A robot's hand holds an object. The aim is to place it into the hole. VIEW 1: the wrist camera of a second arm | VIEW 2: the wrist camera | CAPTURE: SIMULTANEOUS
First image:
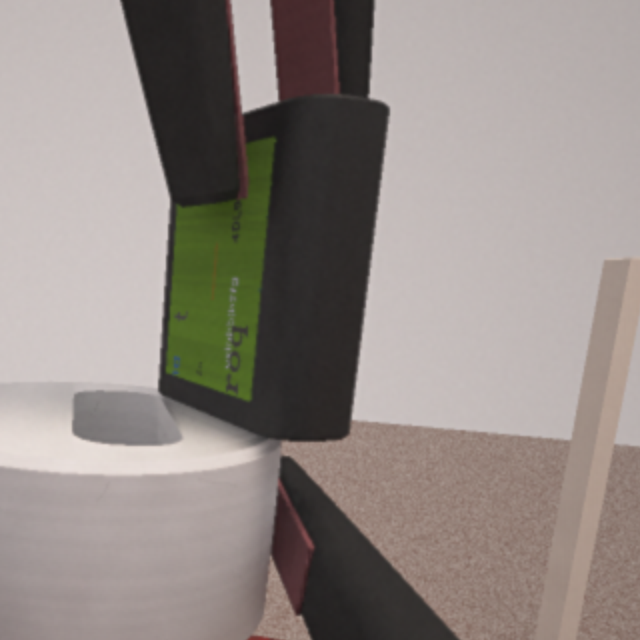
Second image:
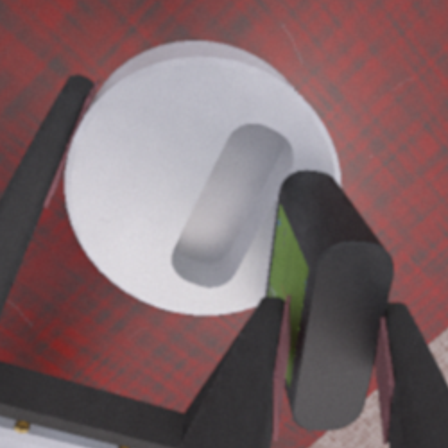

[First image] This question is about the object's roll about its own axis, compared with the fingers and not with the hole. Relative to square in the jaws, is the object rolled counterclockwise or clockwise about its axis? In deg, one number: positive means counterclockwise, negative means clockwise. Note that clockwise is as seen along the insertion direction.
-7
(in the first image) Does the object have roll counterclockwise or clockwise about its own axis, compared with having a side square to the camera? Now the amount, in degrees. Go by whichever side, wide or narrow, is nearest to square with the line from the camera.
counterclockwise, 34°
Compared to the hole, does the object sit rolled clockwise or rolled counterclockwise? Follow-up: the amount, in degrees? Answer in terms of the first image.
counterclockwise, 20°
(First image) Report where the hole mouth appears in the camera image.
(121, 413)
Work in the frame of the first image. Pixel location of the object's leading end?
(242, 411)
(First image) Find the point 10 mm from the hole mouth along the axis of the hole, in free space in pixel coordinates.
(124, 359)
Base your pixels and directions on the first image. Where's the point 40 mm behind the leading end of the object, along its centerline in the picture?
(262, 182)
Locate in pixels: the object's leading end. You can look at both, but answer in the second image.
(300, 250)
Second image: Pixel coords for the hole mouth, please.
(231, 209)
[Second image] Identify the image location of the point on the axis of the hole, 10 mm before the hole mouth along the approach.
(234, 223)
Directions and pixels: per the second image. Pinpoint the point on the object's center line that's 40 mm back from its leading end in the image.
(332, 322)
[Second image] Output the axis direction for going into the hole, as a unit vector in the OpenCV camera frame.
[-0.25, -0.45, 0.86]
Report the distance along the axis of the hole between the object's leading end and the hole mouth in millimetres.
1.7 mm
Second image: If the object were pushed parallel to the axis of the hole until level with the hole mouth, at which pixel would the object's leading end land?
(299, 248)
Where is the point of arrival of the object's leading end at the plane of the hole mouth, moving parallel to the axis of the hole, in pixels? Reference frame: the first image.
(241, 420)
